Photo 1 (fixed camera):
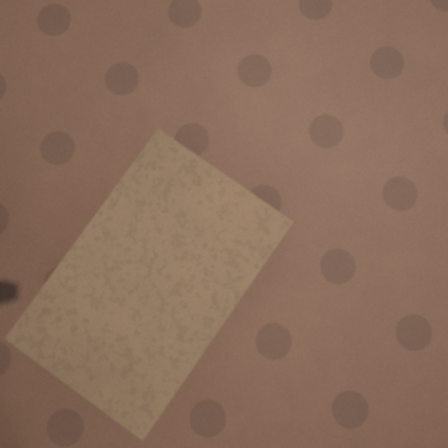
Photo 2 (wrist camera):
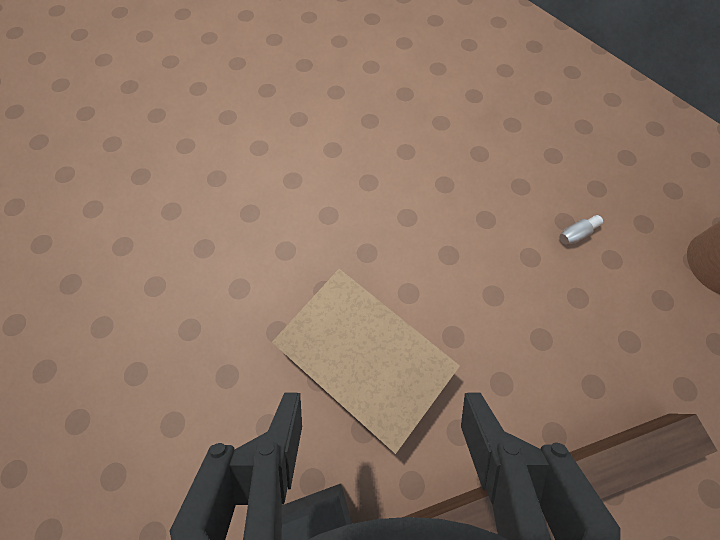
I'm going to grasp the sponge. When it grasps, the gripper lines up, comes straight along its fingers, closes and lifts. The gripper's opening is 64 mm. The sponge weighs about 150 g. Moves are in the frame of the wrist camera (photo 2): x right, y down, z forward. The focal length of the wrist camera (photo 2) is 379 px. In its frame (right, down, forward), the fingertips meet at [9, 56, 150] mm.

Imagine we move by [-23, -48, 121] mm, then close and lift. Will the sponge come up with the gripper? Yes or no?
No

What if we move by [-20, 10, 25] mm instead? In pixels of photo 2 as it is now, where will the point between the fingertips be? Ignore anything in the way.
[336, 410]

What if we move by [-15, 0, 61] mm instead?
[348, 369]

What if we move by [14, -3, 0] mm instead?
[417, 402]

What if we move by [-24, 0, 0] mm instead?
[320, 409]

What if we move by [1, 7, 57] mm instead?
[378, 385]

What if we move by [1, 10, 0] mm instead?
[385, 435]

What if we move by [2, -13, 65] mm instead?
[379, 344]

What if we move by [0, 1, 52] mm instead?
[376, 376]
